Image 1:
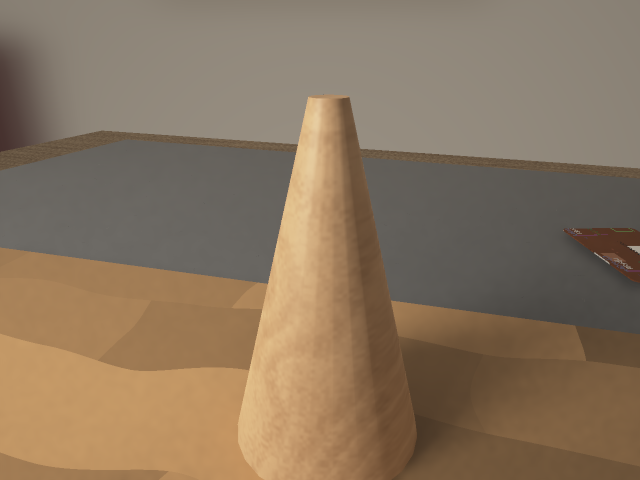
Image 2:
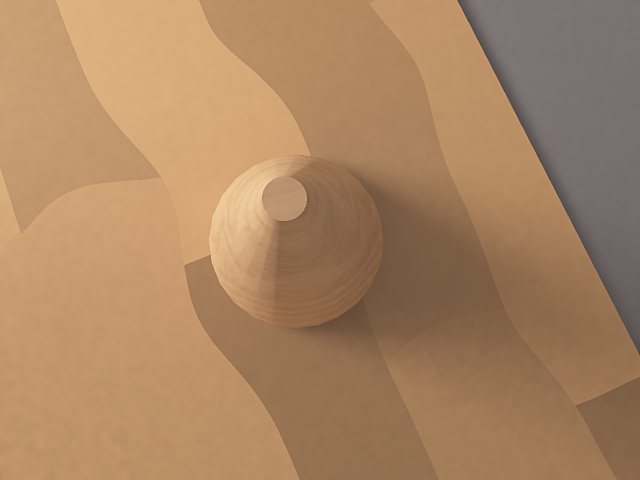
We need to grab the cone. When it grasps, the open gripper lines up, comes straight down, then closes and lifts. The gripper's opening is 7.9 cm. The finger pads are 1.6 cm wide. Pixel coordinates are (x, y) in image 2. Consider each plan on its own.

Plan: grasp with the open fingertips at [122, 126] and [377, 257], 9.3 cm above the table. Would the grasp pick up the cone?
Yes

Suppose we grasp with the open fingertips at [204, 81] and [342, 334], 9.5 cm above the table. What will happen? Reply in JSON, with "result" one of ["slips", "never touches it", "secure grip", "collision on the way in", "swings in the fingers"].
{"result": "secure grip"}

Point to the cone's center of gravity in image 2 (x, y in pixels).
[293, 231]

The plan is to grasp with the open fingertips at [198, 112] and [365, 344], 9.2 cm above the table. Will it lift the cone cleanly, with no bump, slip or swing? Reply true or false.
true

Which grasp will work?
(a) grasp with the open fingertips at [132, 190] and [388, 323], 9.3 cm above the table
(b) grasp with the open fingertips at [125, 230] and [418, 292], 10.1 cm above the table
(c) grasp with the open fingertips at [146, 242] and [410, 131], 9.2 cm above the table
(c)

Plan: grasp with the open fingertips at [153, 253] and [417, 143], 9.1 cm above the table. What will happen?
It's held firmly, and lifts cleanly.

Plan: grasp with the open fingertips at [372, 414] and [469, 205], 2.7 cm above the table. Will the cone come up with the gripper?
No.

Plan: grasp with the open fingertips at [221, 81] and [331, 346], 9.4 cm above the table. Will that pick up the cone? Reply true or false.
true
